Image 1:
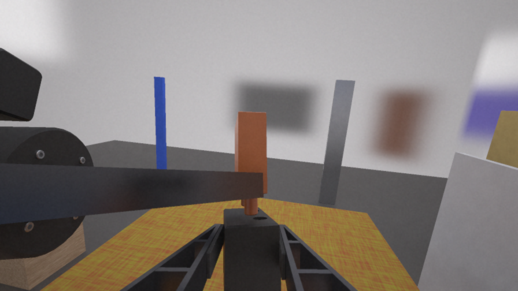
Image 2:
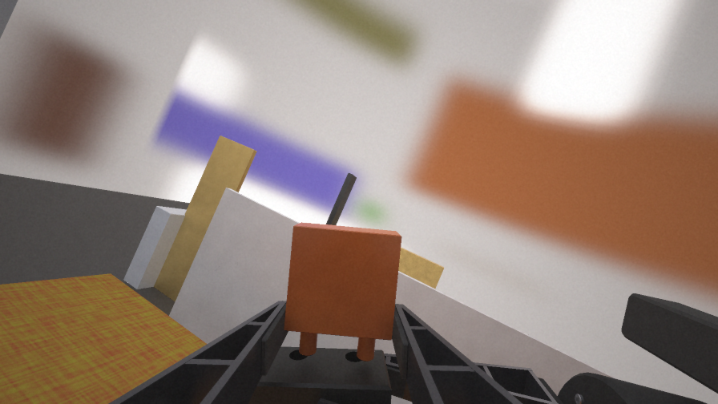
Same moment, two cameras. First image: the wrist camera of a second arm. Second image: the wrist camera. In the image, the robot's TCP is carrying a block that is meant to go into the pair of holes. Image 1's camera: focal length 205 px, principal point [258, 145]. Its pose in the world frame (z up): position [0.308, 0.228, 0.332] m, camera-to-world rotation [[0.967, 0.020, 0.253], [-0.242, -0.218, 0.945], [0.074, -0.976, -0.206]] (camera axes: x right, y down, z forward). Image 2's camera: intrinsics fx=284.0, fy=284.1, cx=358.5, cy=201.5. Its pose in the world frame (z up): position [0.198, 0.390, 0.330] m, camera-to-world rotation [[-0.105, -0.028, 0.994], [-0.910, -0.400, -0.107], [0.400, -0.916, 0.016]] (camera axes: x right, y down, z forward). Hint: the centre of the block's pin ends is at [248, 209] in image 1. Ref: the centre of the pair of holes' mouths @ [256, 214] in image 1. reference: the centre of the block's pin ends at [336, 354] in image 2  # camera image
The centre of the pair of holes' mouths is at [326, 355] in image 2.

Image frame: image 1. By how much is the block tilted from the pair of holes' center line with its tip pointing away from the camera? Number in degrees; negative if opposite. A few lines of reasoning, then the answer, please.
If it were straight, the block would be seen about 81° from end-on
It's seen about 78° from end-on
Its back end leans 81 - 78 = 3° nearer to the camera, so its tip points further from the camera
Final answer: 3
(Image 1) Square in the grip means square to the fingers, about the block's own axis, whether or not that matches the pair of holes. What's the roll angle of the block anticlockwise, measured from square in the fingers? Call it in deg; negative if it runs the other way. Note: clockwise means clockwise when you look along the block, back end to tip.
0
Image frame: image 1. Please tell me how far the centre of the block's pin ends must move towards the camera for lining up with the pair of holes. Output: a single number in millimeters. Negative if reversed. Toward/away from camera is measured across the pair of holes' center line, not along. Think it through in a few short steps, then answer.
Image 1: tip at [248, 209], pair of holes at [256, 214]
Image 2: tip at [336, 354], pair of holes at [326, 355]
Let g be the gap along the axis, d the offset away from image 1's camera, and s the offset to the right in image 1
s ≈ -5.5 mm
In image 1 it looks 3.3 mm out along the axis: 0.98 g + 0.18 d = 3.3
In image 2 it looks 4.7 mm across the axis (right is positive): -0.98 d + 0.2 s = 4.7
Solving: g = 4.5 mm, d = -5.9 mm
Final answer: -5.9
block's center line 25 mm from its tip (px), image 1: [248, 173]
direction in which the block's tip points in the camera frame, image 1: [0.01, 0.99, -0.10]
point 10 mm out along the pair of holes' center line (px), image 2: [327, 336]
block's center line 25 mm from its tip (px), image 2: [341, 304]
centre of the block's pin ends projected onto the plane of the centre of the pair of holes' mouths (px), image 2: [335, 363]
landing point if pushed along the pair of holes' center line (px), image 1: [248, 216]
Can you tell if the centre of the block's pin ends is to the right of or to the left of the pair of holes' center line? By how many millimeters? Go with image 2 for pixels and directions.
4.9 mm right
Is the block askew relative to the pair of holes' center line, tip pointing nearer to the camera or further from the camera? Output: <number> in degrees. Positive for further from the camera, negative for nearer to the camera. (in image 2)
0
